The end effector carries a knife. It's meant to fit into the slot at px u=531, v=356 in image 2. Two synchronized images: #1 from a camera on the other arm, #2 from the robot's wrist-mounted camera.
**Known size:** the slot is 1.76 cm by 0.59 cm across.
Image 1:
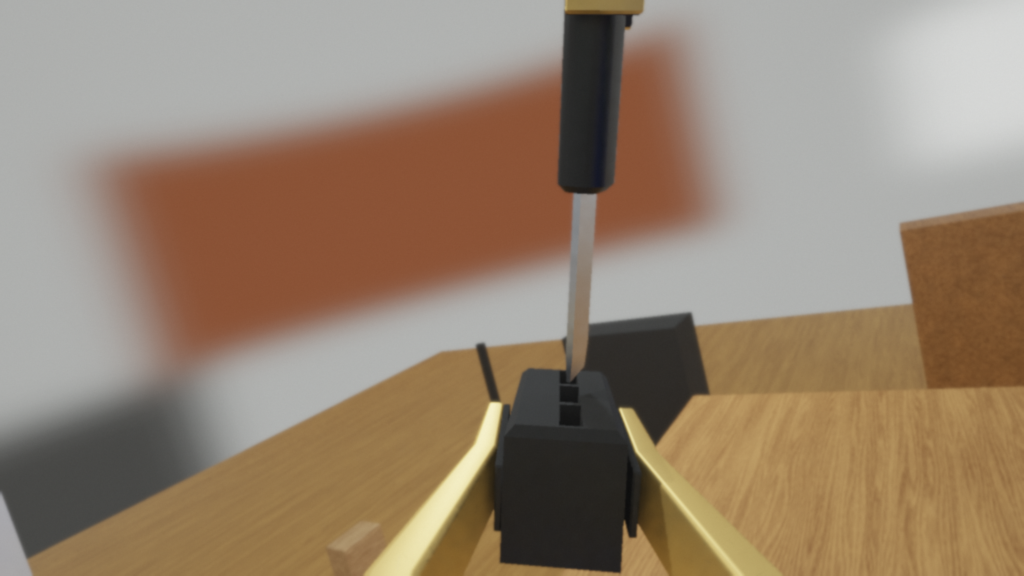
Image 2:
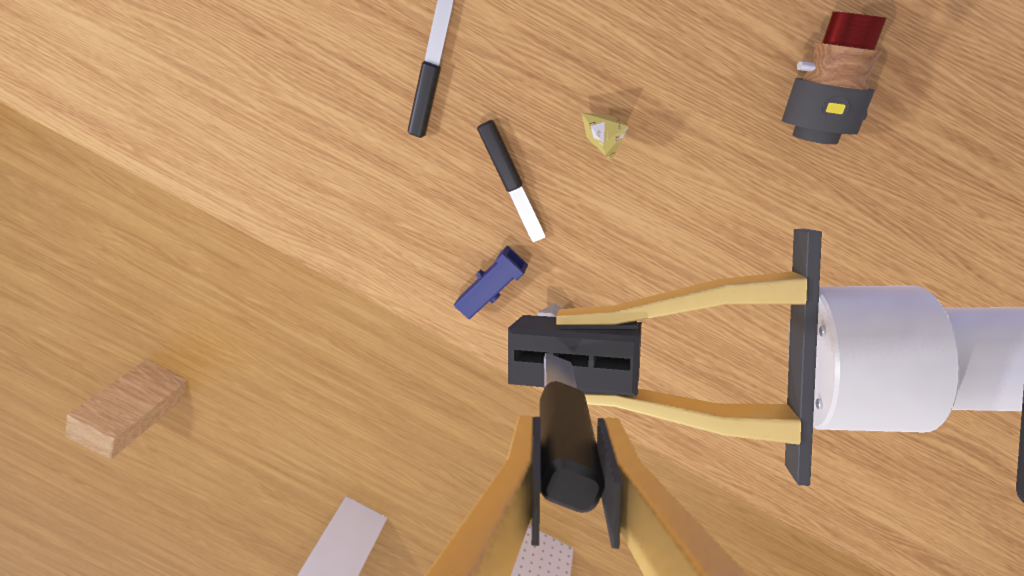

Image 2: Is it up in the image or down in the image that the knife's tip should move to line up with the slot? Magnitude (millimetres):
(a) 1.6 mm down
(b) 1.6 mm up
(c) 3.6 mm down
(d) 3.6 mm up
a
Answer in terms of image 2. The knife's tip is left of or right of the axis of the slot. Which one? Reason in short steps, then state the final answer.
Tip at (557, 358), slot at (531, 356)
Gap along the axis ≈ 4.8 mm
Pushed straight in, it lands at (559, 355)
Its miss has a component of 28.5 px right
Scale that way ≈ 1.99 px/mm
Offset = 28.5 / 1.99 = 14.3 mm
Answer: right
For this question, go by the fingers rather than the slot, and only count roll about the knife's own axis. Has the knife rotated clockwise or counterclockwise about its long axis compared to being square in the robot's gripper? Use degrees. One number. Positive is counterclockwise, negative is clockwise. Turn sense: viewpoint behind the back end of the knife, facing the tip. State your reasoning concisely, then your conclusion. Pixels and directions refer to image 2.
Across its tip, its midline runs from (545, 353) to (570, 363)
Square in the fingers, that would run from (544, 358) to (571, 358)
So it's rolled about 21° clockwise
Answer: -21
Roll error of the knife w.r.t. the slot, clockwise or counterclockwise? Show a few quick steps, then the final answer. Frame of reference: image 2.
Across its tip, its midline runs from (545, 353) to (570, 363)
Matched to the slot, that would run from (544, 358) to (571, 358)
So it's rolled about 21° clockwise
Answer: clockwise
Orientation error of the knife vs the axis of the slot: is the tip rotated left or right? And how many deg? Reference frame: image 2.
left, 12°
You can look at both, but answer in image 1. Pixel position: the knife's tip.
(575, 373)
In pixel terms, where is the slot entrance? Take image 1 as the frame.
(568, 377)
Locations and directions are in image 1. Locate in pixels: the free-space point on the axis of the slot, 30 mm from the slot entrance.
(572, 286)
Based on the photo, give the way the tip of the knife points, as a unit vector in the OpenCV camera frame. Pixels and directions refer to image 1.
[-0.02, 0.95, 0.30]
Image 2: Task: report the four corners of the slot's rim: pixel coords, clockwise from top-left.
(514, 349), (548, 352), (548, 363), (513, 361)
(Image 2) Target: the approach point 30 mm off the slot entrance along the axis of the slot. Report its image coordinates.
(516, 375)
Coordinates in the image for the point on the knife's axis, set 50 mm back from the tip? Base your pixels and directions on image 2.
(561, 394)
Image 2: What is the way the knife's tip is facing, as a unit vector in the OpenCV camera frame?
[0.05, -0.16, 0.99]
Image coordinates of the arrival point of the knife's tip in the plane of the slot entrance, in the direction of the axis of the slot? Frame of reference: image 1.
(574, 389)
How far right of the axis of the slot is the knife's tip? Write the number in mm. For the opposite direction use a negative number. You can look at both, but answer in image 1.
2.1
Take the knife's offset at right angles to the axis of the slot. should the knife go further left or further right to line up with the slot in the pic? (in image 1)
further left
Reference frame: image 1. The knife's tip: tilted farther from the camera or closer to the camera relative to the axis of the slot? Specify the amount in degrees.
farther, 12°
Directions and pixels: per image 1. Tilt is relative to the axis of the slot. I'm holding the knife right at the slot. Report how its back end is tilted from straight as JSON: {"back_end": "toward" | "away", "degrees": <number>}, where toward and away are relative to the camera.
{"back_end": "toward", "degrees": 12}
